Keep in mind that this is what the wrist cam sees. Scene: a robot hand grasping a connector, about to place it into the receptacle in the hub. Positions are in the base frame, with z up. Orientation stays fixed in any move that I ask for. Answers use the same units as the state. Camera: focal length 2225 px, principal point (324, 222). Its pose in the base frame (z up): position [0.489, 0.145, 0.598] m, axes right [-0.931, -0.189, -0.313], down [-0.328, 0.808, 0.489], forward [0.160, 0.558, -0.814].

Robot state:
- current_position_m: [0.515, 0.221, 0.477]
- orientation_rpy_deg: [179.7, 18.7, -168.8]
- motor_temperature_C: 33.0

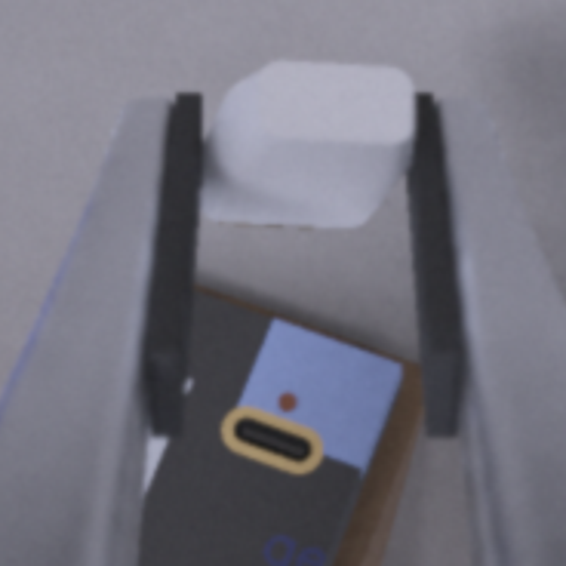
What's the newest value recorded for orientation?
[179.7, 18.7, -168.8]
